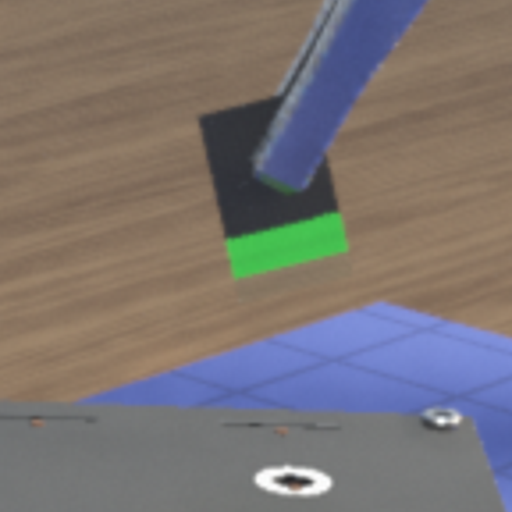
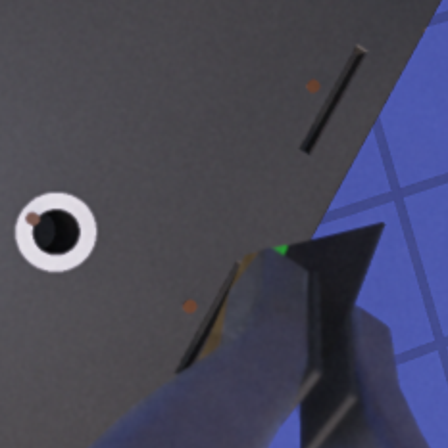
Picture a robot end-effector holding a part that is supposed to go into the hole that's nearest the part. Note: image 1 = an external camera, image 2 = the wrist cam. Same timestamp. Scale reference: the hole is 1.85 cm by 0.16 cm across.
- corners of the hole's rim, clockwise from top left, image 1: (221, 420), (338, 424), (339, 428), (221, 424)
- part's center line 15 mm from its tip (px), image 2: (285, 302)
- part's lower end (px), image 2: (221, 314)
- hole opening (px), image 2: (211, 318)
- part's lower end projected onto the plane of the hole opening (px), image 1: (283, 435)
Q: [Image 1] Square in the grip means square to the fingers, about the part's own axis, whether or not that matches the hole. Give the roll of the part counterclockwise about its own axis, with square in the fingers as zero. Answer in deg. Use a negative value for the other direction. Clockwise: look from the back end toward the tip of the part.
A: 7
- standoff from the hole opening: 23.8 mm
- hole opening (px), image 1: (280, 424)
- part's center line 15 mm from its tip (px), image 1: (275, 195)
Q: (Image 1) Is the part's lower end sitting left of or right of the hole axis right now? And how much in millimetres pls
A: right, 0.7 mm
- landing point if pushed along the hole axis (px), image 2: (182, 303)
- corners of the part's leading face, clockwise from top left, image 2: (244, 255), (249, 258), (198, 377), (193, 374)
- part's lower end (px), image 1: (296, 289)
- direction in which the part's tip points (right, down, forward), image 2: [-0.60, 0.18, 0.78]
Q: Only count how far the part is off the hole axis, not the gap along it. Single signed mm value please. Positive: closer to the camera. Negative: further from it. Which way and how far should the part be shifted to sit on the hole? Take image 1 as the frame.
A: -5.0
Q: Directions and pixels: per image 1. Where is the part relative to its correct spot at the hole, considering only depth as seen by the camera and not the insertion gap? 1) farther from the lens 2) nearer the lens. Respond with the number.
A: 2
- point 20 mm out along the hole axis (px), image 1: (291, 303)
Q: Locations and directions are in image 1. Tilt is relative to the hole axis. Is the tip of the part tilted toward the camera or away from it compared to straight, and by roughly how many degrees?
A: Toward the camera, 9°
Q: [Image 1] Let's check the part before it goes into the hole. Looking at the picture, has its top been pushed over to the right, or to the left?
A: Left
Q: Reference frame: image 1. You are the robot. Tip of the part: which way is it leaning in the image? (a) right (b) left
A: a
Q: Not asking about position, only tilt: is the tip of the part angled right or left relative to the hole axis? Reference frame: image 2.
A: left
